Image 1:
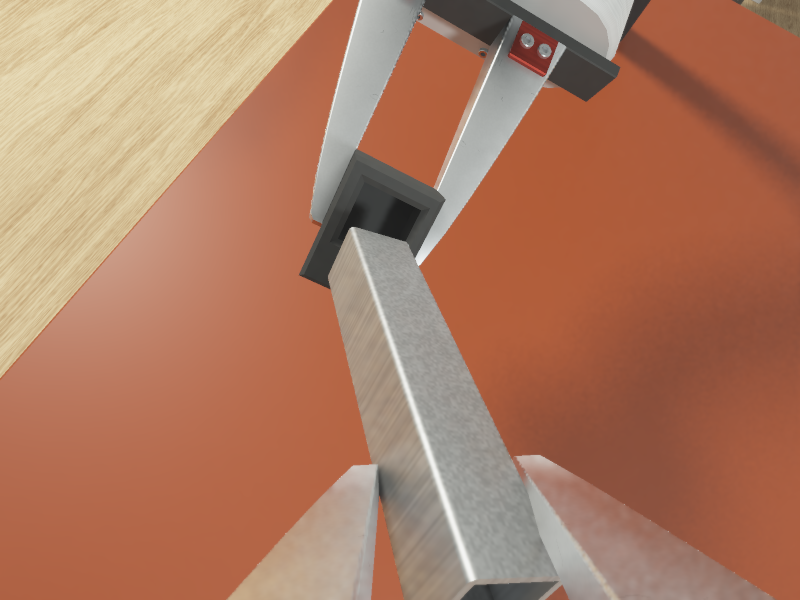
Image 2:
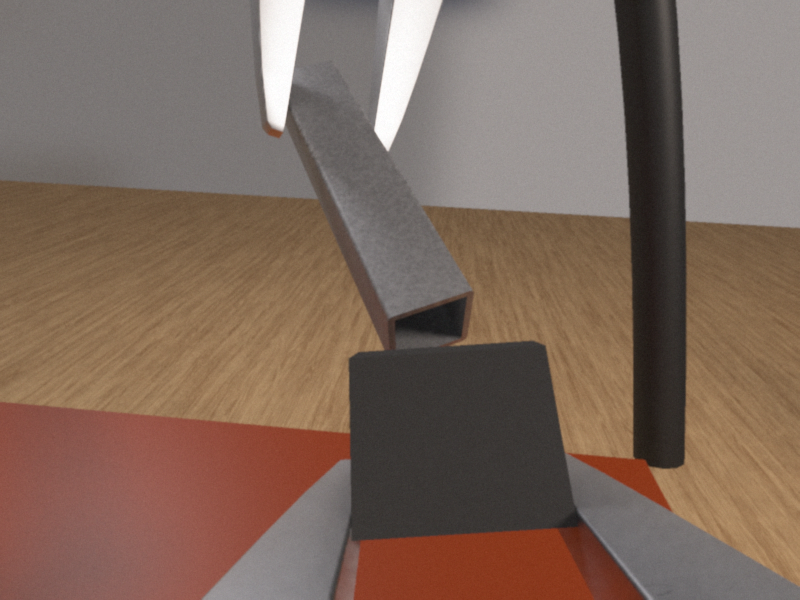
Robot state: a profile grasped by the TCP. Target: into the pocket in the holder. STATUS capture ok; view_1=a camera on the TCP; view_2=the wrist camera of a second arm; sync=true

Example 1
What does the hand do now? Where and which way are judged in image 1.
Swing the profile's rear end 11° left and 19° up in the image, pivoting on its tip. Turn it 4° clockwise, as seen from its rear end. Shift the profile 3.8 mm right and 8.8 mm up in the image. Then slide it straight in.
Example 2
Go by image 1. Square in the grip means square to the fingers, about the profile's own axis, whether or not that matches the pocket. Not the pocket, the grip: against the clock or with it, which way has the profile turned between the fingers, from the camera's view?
with
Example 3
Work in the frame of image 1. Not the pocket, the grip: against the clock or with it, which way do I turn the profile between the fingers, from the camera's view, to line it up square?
against
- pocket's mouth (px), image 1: (379, 225)
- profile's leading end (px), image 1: (368, 261)
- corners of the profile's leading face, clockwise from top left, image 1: (350, 225), (409, 243), (383, 293), (326, 279)
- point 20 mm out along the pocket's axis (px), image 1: (380, 238)
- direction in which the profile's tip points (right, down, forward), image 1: [-0.24, -0.60, 0.76]
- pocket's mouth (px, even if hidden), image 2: (439, 371)
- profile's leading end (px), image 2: (430, 329)
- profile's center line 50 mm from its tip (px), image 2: (359, 191)
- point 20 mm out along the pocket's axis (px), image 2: (431, 280)
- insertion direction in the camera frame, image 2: [0.06, 0.91, -0.40]
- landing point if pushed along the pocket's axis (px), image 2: (435, 383)
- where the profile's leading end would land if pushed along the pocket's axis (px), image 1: (368, 252)
